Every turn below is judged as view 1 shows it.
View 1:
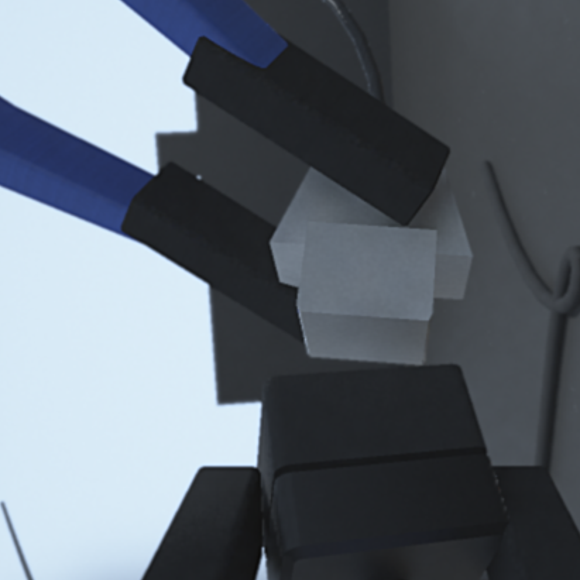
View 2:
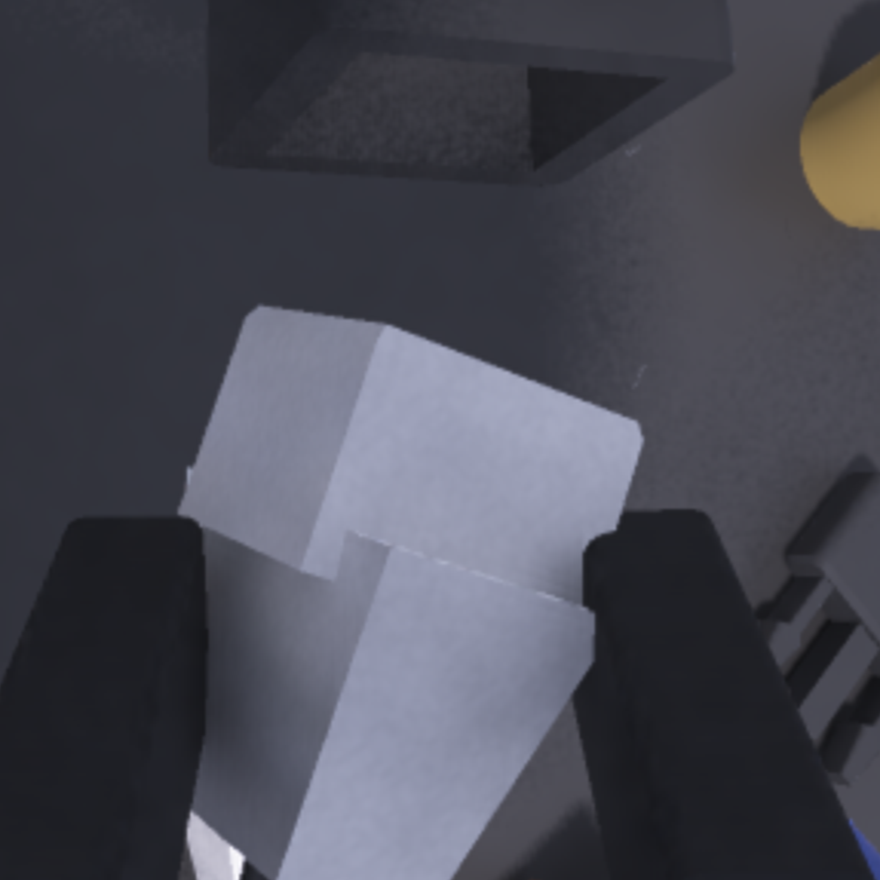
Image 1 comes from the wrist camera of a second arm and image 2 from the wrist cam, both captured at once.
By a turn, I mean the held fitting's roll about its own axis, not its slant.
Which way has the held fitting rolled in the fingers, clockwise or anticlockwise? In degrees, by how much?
29° anticlockwise

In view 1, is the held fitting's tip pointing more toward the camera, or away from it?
Toward
